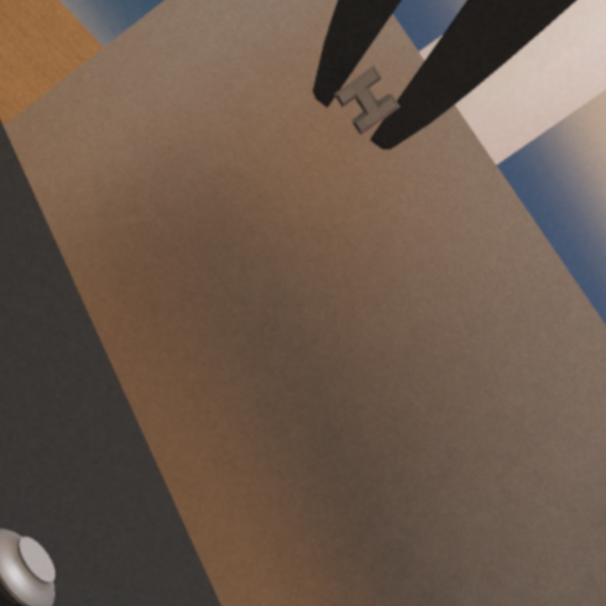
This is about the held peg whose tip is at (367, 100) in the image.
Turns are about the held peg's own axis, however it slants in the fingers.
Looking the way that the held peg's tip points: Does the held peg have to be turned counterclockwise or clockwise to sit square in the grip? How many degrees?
Clockwise, 19.6°

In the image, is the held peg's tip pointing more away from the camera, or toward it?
Toward
